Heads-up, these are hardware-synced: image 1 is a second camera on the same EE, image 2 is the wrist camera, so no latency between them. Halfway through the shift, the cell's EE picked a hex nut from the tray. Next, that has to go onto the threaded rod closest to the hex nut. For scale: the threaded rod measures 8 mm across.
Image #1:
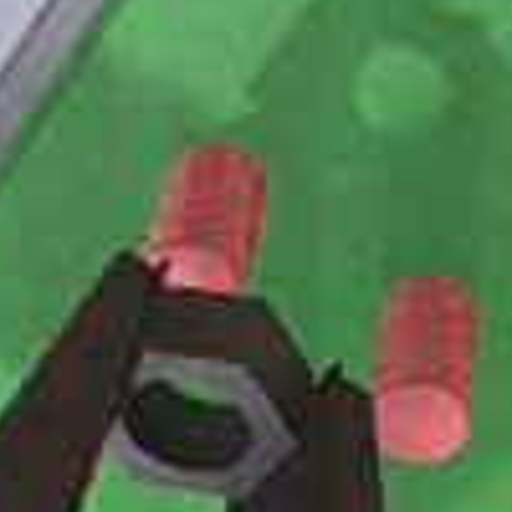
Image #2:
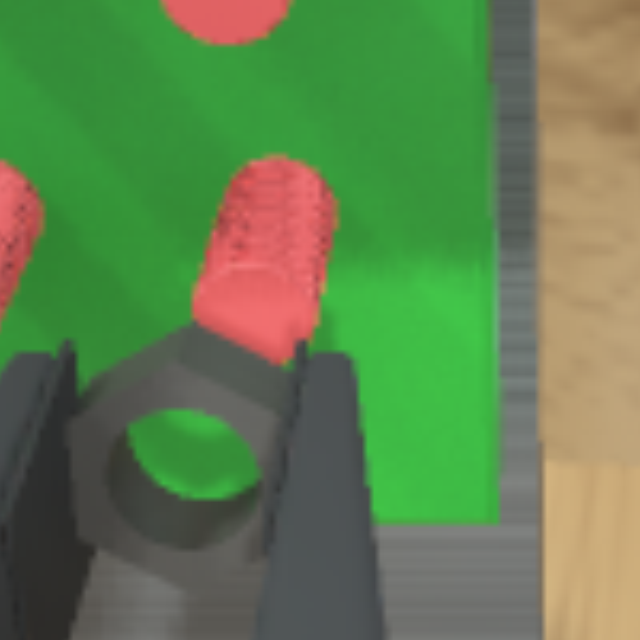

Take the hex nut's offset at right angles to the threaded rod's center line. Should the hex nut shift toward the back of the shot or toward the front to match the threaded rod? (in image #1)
Toward the back

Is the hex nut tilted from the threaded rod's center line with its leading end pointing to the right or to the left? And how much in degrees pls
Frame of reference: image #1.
right, 3°

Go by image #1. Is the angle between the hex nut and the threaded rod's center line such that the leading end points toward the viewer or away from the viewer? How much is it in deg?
toward, 9°

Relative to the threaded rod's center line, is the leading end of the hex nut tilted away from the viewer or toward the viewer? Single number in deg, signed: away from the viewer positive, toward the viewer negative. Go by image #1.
-9
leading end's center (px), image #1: (211, 356)
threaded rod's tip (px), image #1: (189, 288)
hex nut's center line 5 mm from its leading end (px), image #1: (193, 407)
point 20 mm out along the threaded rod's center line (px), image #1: (139, 459)
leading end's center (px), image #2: (202, 432)
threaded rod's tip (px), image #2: (253, 317)
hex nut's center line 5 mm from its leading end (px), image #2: (188, 467)
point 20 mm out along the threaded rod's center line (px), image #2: (208, 500)
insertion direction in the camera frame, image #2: [0.00, -0.54, 0.84]
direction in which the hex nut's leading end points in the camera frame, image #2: [0.01, -0.38, 0.92]
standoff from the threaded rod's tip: 9.5 mm
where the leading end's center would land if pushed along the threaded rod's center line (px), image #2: (224, 350)
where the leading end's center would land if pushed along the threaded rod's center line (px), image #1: (231, 280)

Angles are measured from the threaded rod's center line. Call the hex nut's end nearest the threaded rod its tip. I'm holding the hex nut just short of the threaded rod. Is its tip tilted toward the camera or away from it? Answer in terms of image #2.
Away from the camera.
